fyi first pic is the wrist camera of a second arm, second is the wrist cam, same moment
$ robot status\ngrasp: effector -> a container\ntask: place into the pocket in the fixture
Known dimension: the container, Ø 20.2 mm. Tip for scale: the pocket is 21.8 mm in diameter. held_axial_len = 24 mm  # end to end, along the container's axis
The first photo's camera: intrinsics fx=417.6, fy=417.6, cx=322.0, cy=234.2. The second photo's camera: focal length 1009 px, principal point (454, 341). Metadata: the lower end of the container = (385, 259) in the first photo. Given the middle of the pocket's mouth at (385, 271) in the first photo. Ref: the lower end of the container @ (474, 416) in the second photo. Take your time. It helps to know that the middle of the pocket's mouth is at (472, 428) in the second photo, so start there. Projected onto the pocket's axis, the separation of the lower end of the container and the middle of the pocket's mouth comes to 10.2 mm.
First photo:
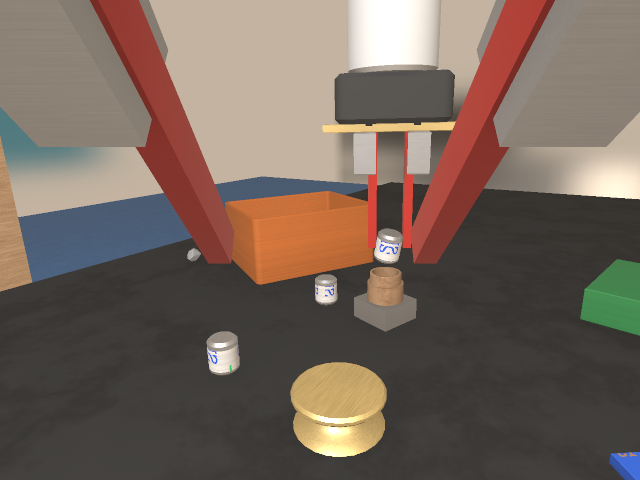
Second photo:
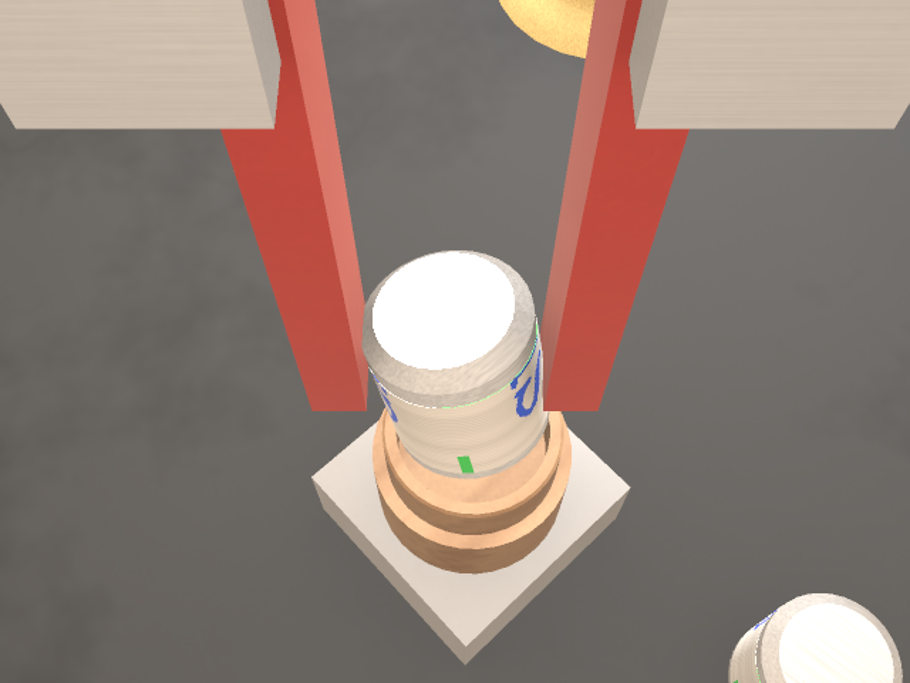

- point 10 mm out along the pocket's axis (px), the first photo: (385, 260)
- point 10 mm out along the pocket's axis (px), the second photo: (474, 400)
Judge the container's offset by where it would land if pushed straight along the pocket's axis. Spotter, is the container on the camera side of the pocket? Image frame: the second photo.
Yes
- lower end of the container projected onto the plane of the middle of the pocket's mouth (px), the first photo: (385, 270)
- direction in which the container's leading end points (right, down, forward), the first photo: [-0.13, 0.90, 0.41]
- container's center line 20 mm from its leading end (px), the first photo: (390, 237)
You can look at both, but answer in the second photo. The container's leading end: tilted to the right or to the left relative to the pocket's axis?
right
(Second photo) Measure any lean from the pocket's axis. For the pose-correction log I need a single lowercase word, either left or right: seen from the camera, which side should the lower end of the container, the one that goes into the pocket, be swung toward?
left
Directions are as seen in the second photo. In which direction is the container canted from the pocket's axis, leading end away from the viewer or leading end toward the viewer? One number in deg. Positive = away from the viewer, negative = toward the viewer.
-8
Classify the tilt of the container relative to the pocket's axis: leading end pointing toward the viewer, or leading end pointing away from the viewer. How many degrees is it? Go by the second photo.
toward, 8 degrees
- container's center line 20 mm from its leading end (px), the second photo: (448, 328)
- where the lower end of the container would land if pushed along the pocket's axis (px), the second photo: (473, 444)
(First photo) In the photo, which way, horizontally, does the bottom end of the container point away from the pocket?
Left
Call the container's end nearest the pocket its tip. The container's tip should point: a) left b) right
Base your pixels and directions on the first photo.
b
